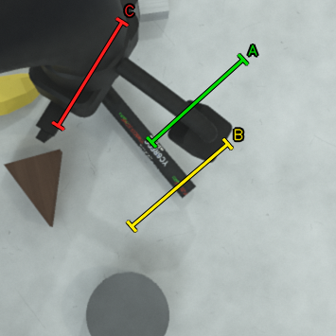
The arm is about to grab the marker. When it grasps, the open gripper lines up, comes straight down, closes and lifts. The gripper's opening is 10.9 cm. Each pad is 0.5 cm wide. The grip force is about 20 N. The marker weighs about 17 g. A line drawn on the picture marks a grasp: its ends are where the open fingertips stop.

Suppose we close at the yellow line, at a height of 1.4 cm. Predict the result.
It slips out of the fingers as they lift.
